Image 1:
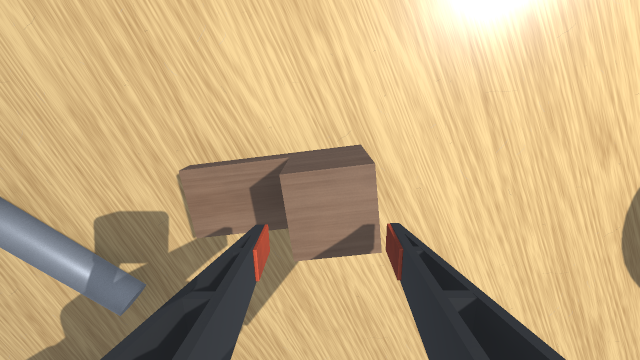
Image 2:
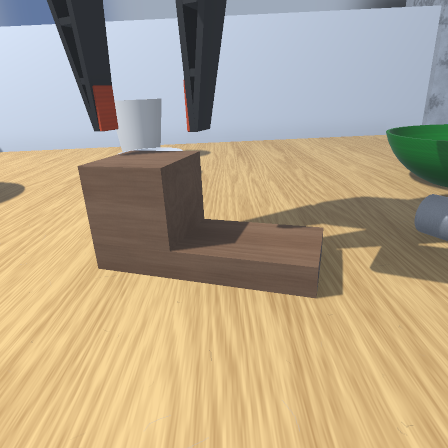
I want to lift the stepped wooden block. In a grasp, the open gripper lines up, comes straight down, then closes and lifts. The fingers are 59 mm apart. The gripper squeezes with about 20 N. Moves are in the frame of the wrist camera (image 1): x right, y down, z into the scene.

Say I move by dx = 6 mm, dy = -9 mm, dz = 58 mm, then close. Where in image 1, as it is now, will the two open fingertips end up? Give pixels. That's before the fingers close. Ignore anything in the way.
[291, 208] and [374, 207]

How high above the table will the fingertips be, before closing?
20 mm

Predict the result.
It's held firmly, and lifts cleanly.

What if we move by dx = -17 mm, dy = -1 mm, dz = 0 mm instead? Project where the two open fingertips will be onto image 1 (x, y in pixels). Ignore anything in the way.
[236, 235] and [353, 234]

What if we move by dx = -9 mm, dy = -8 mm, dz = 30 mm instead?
[263, 215] and [360, 214]

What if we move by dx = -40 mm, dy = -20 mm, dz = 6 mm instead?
[196, 198] and [307, 197]

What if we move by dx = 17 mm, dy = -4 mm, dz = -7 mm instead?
[301, 233] and [424, 232]

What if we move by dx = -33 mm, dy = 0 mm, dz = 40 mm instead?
[228, 225] and [319, 224]

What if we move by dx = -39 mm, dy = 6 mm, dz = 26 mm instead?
[211, 239] and [310, 238]

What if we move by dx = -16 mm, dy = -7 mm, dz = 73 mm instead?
[264, 209] and [342, 208]
